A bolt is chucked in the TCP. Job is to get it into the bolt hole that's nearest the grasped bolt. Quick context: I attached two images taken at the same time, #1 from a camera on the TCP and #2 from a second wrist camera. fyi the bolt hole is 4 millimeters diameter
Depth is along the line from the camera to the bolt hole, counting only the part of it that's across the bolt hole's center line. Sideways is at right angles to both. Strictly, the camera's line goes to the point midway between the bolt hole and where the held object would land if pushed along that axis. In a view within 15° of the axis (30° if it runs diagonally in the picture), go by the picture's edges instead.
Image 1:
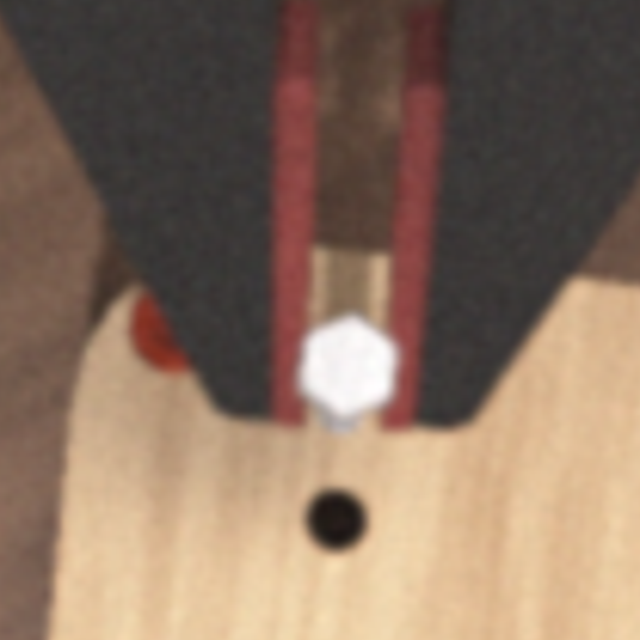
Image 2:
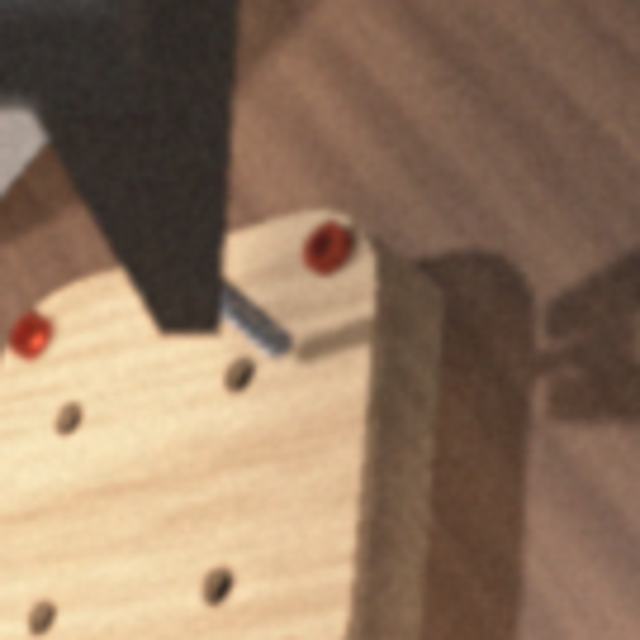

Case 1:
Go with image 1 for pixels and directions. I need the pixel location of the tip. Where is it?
(340, 409)
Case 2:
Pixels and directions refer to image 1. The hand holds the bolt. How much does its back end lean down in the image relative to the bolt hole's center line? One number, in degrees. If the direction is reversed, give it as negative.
-6
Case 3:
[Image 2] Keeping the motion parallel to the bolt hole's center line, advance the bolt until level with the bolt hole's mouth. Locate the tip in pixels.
(294, 355)
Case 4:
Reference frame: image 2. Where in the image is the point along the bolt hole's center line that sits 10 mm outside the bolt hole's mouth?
(173, 330)
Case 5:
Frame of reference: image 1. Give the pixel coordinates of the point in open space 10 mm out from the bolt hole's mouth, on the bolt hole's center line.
(334, 530)
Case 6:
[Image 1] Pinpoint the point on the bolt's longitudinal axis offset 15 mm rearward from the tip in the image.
(345, 381)
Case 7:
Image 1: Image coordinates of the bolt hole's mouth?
(336, 520)
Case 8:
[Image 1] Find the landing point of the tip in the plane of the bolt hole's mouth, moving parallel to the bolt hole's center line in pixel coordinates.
(341, 408)
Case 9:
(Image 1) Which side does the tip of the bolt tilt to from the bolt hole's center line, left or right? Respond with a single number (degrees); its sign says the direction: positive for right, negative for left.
-1
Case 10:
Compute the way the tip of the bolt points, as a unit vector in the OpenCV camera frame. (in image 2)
[0.49, 0.31, 0.81]
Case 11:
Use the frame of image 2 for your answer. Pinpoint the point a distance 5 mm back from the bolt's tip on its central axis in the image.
(253, 322)
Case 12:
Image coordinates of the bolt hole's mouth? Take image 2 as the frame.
(239, 374)
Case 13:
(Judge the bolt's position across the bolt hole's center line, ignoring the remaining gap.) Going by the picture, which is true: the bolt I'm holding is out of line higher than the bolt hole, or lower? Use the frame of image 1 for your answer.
higher
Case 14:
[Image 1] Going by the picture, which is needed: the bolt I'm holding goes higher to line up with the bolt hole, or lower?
lower
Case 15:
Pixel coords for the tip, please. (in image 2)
(281, 346)
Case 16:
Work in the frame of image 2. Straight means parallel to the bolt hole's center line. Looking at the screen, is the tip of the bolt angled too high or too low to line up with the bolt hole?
Too low
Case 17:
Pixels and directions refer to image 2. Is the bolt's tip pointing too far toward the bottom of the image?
Yes
